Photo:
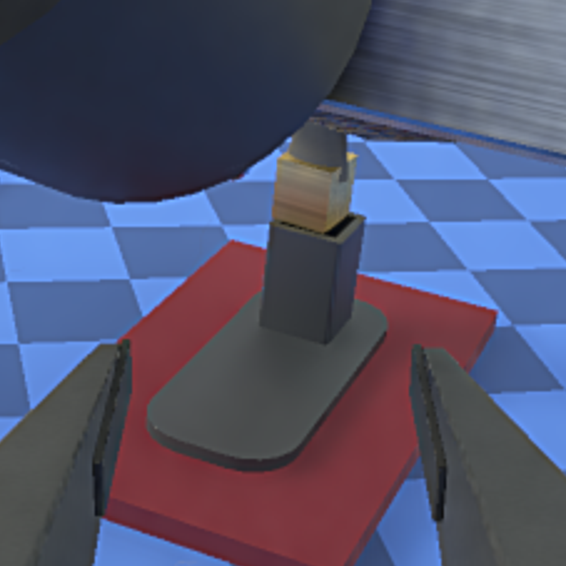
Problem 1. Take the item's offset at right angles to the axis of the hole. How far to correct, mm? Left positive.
-1.6 mm
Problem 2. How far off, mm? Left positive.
1.6 mm
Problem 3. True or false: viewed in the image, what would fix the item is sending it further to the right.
True
